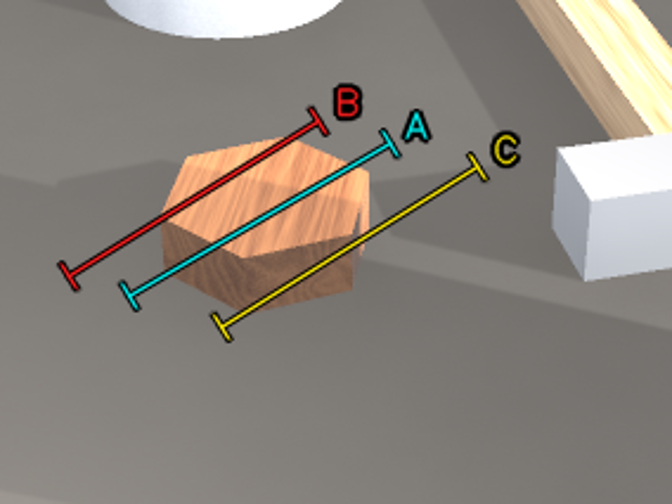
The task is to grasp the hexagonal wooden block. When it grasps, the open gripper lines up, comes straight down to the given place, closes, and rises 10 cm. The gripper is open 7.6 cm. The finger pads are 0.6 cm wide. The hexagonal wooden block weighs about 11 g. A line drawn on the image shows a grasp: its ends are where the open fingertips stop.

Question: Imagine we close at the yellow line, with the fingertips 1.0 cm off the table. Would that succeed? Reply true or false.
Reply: false
